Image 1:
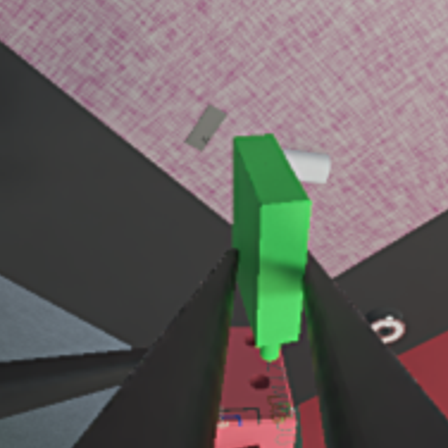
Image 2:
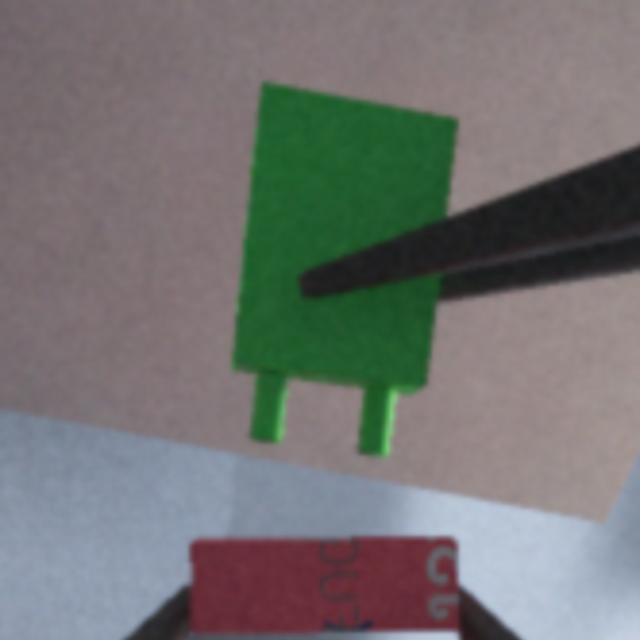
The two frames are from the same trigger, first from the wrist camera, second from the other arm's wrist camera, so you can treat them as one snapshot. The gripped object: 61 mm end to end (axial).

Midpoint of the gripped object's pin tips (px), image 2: (319, 449)
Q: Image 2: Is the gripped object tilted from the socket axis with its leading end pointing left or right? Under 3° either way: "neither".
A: Left
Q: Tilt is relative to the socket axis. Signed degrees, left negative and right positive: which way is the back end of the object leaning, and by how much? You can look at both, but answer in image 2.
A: +7°
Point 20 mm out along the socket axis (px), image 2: (298, 429)
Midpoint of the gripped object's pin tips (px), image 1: (261, 330)
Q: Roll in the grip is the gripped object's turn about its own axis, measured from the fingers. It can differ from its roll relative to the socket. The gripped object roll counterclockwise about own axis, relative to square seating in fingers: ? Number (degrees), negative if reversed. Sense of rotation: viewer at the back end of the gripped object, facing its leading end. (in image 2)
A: 14
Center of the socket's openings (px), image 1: (256, 360)
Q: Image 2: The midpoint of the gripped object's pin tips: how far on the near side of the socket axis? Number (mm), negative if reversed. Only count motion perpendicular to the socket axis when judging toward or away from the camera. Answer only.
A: 0
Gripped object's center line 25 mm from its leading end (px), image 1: (263, 271)
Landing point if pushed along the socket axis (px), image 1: (258, 368)
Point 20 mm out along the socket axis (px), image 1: (259, 313)
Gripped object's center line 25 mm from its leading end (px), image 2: (334, 312)
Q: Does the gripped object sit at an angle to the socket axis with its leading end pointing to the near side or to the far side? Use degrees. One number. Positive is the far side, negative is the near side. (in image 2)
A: 2
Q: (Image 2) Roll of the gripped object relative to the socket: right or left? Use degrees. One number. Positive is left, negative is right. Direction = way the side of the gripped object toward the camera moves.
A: -7
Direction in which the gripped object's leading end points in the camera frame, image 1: [-0.04, 0.80, 0.60]
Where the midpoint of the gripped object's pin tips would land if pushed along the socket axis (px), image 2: (319, 538)
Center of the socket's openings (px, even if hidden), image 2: (299, 538)
